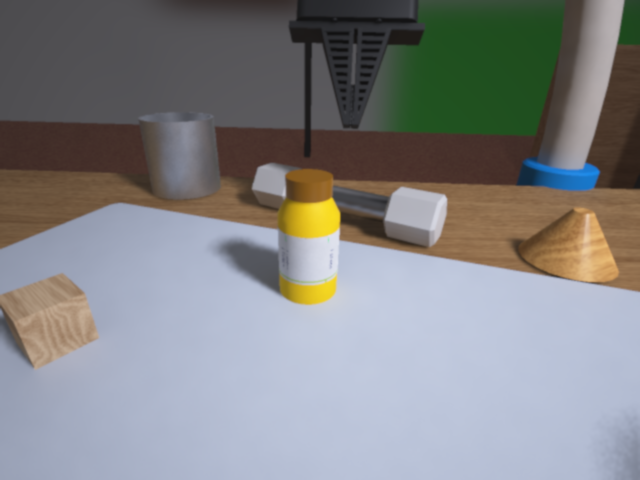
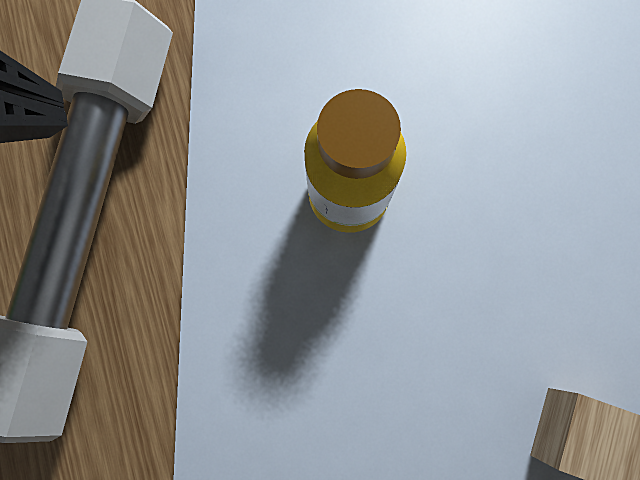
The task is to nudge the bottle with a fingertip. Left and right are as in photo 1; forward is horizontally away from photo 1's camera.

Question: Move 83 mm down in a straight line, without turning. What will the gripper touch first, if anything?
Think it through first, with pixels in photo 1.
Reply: Path of the gripper's tip: (350, 126) to (345, 223)
Height above the table: 92 mm to 9 mm
After 74 mm, a finger hits the dumbbell at (357, 199).
Answer: The dumbbell
